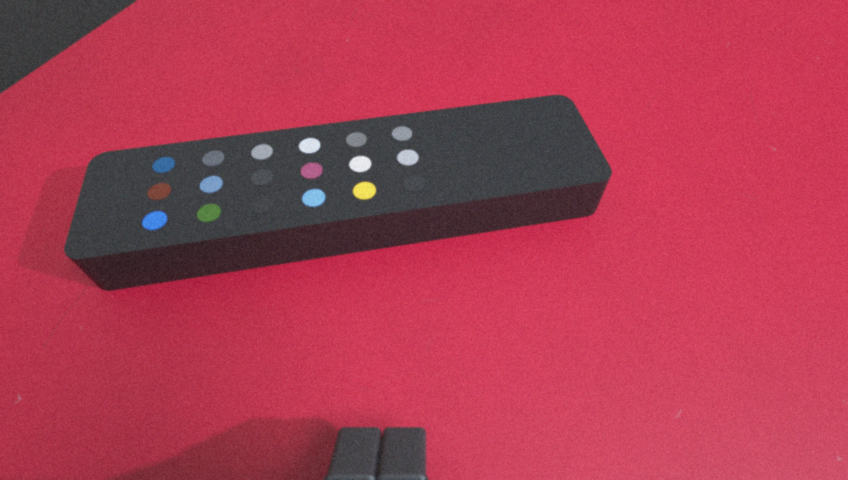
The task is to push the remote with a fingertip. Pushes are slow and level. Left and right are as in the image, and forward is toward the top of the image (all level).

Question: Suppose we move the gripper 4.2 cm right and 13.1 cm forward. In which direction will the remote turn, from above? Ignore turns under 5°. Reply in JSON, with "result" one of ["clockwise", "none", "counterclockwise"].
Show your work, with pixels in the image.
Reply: The push goes from (382, 446) to (507, 93).
In the image, it goes mostly up.
The center of mass is at (351, 184). Projected to the push's height, it's at (349, 174).
The push's line passes right of the center of mass.
Pushing up, right of the center of mass, turns it counterclockwise.
Answer: {"result": "counterclockwise"}

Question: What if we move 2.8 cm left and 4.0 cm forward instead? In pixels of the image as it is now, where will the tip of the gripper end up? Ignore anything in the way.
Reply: (289, 298)
